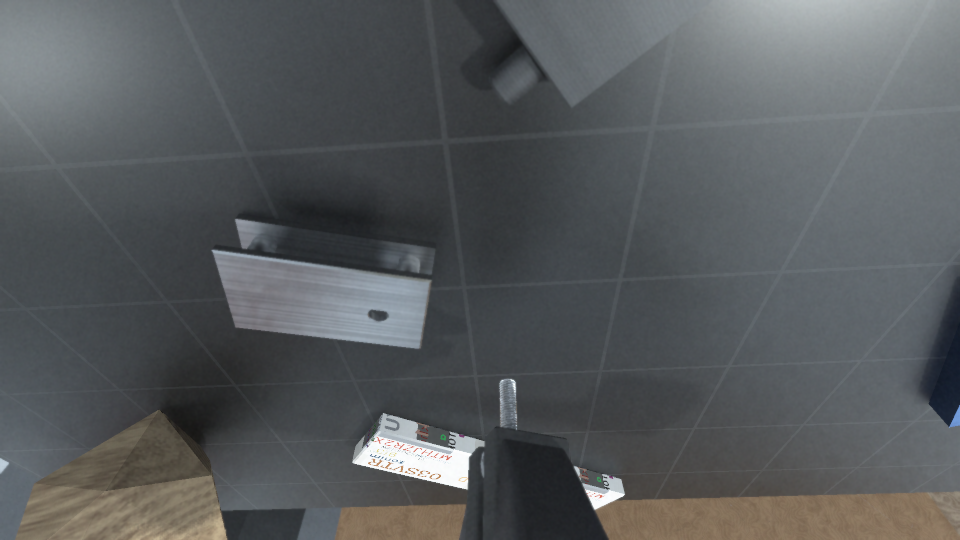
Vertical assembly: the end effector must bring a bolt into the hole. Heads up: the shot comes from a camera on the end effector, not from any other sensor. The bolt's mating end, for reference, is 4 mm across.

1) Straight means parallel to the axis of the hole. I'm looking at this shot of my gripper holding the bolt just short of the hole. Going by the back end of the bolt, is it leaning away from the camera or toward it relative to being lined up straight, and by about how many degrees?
Away from the camera, 3.5°

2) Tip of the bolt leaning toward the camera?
Yes

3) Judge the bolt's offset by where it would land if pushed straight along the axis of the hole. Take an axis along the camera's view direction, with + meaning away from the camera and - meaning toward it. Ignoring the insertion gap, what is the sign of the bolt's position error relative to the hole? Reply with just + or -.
+

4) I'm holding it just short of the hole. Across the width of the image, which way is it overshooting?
To the right.

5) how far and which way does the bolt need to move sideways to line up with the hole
31.3 mm left
